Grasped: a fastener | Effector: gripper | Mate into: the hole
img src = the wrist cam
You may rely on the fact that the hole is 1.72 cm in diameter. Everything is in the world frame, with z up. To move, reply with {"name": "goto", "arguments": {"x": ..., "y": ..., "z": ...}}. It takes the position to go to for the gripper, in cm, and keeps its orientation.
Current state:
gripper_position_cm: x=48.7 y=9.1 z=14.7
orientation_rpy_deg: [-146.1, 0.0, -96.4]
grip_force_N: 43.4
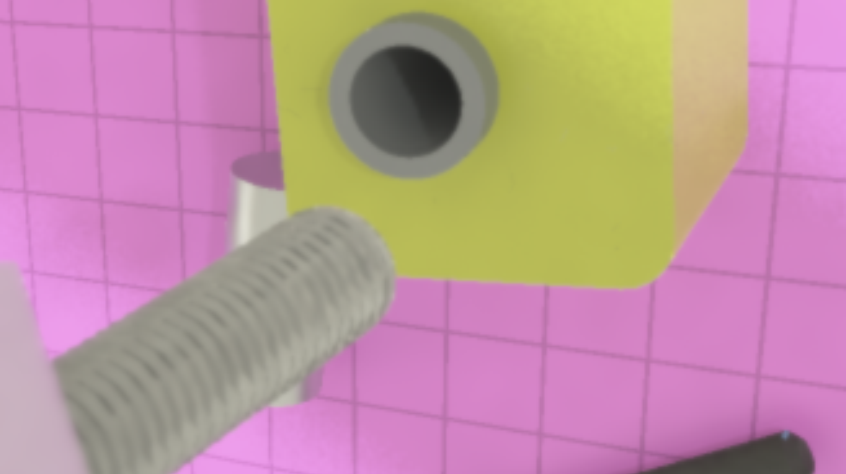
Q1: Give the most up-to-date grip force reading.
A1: 43.4 N

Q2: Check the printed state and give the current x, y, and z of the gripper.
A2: x=48.7 y=9.1 z=14.7
